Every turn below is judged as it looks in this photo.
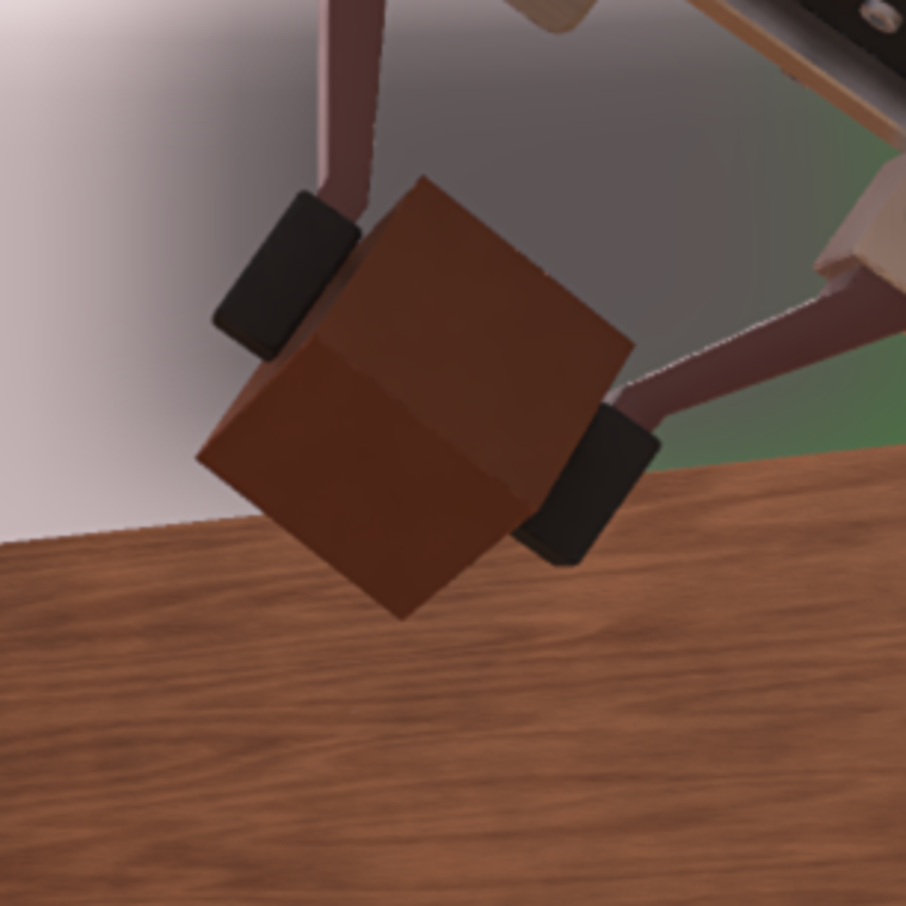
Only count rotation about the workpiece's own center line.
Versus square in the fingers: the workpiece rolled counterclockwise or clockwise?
clockwise
